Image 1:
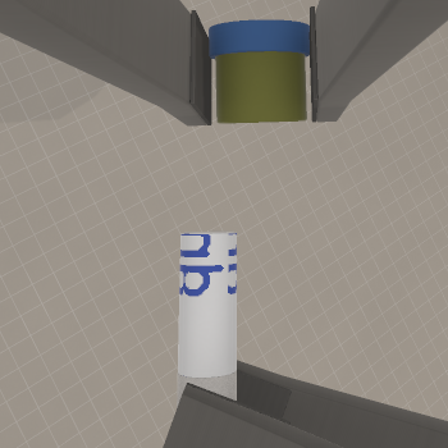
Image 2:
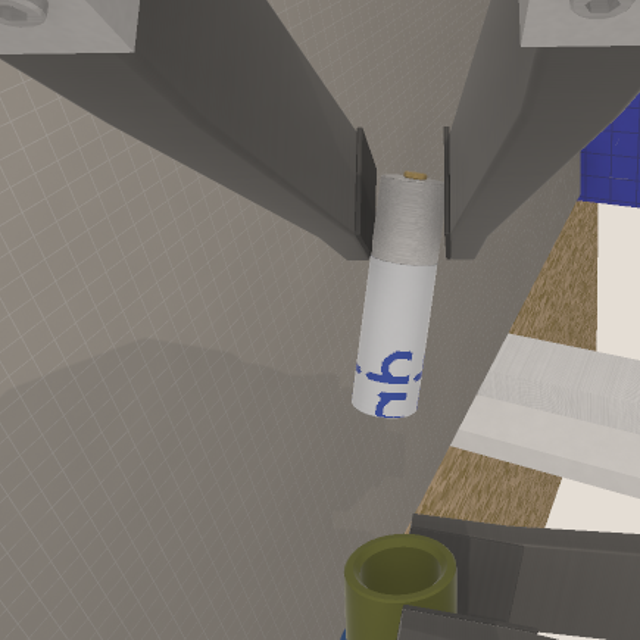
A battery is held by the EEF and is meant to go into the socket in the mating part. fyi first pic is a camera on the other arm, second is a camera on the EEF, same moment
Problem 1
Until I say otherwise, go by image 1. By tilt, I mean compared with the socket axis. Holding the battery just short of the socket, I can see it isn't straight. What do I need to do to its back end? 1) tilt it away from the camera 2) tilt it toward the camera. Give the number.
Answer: 1

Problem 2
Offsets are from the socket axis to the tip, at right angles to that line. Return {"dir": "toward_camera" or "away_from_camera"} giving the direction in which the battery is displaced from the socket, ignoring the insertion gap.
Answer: {"dir": "away_from_camera"}

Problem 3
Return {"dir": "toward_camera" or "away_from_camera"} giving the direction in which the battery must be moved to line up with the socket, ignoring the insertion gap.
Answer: {"dir": "toward_camera"}

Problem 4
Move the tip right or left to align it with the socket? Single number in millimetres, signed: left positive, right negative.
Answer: -14.1

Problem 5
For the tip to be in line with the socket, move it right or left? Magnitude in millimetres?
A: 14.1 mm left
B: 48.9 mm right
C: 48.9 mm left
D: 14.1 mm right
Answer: D

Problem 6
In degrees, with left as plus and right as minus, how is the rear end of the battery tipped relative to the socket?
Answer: +1.6°
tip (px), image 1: [209, 231]
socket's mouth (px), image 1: [262, 122]
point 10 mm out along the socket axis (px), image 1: [263, 162]
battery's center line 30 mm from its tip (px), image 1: [207, 357]
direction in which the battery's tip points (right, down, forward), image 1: [-0.01, -0.98, 0.21]
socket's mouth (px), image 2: [400, 564]
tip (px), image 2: [384, 405]
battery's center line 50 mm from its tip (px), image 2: [414, 178]
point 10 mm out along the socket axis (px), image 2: [399, 517]
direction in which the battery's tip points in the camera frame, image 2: [-0.14, 0.98, 0.12]
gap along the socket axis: 27.5 mm
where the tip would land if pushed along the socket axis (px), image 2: [387, 524]
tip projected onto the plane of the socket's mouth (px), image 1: [206, 123]
